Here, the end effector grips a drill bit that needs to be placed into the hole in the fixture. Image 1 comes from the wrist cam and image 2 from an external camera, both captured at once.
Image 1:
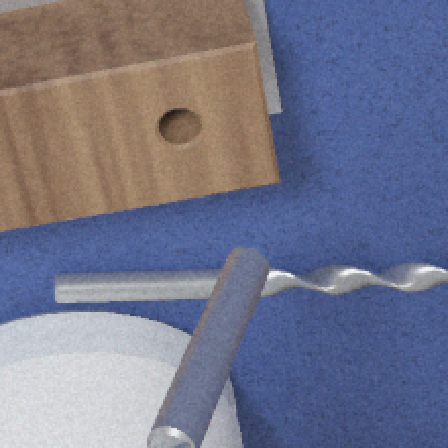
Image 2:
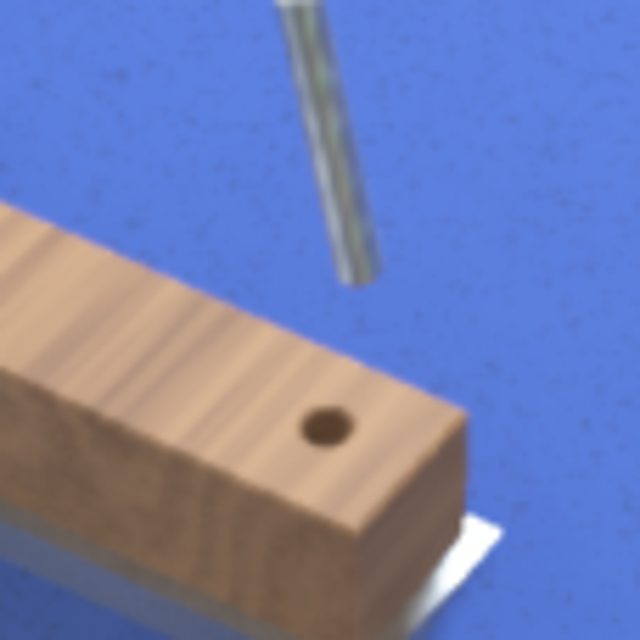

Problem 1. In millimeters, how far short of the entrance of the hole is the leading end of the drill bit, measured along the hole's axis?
25.1 mm
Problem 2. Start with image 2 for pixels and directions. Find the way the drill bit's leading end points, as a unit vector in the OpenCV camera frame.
[0.11, 0.89, 0.45]
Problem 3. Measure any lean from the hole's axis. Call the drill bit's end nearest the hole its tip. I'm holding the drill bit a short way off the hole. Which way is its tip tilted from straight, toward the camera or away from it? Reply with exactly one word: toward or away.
toward
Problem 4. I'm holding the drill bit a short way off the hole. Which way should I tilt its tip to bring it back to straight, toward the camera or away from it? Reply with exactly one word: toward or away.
away
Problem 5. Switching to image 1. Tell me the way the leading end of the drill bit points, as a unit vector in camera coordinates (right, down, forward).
[0.37, -0.43, 0.83]
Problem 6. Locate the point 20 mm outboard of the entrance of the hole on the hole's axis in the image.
(195, 230)
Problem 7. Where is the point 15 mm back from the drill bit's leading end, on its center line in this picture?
(214, 346)
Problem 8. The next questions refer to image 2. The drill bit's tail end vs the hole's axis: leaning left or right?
left
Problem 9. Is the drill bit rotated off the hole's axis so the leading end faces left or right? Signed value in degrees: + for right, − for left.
+12
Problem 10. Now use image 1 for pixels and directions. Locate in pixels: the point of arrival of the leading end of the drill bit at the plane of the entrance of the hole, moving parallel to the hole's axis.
(223, 131)
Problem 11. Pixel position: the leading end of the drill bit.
(249, 263)
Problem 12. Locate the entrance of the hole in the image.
(180, 128)
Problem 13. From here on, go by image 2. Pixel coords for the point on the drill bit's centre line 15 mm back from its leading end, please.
(331, 140)
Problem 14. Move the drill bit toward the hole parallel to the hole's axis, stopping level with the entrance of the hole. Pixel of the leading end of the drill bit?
(359, 455)
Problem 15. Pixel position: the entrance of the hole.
(326, 426)
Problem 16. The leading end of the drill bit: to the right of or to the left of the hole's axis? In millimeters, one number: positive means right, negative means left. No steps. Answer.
+3.3
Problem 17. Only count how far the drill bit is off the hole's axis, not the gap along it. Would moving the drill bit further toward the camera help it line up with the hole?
No
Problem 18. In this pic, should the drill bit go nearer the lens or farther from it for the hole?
Farther
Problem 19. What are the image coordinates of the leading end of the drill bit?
(362, 276)
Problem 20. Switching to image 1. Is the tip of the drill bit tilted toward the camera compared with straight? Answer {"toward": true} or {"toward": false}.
{"toward": false}
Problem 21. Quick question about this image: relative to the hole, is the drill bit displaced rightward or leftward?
It's displaced rightward.
